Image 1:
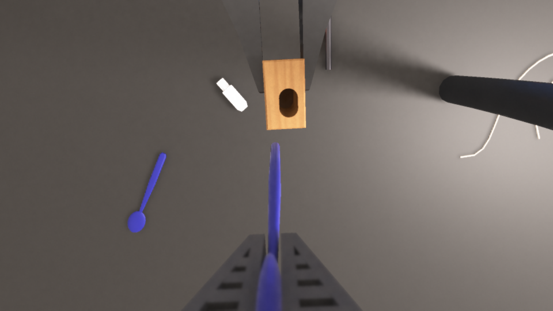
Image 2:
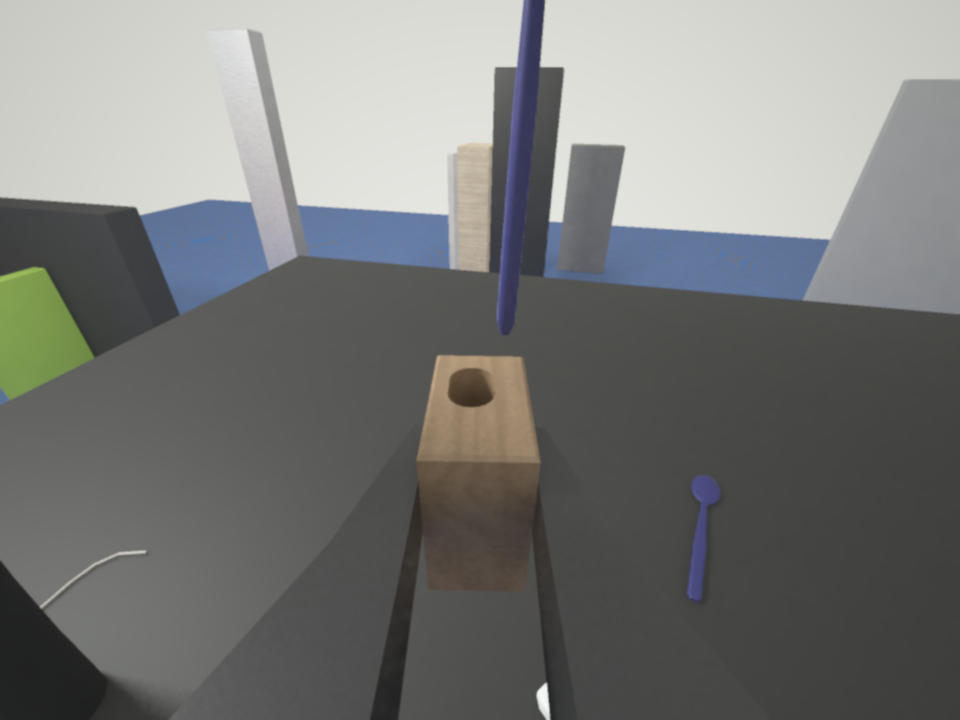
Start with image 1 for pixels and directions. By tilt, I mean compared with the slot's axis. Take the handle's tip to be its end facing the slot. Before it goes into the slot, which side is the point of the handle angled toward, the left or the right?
It's angled toward the right.

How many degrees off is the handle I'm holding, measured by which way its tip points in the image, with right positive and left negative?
2°

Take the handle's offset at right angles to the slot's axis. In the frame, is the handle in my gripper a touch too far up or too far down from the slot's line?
down

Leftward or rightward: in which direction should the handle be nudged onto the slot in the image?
Rightward
